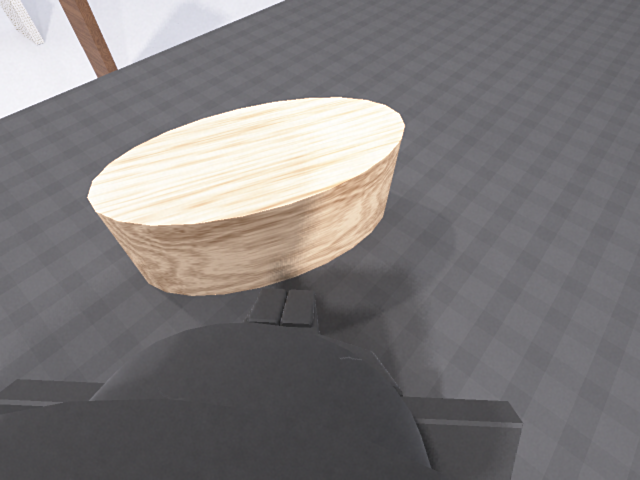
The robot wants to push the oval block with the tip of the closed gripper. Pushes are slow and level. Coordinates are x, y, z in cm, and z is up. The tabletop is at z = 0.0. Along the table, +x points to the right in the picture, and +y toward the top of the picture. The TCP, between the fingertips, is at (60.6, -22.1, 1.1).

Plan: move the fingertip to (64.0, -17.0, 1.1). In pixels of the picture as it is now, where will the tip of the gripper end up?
(382, 201)

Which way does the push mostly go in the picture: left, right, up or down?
up

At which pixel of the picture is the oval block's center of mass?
(267, 194)

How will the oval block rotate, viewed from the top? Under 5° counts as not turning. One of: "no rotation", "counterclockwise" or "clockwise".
counterclockwise

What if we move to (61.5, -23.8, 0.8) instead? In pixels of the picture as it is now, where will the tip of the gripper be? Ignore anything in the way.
(317, 388)

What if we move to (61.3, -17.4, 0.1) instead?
(312, 224)
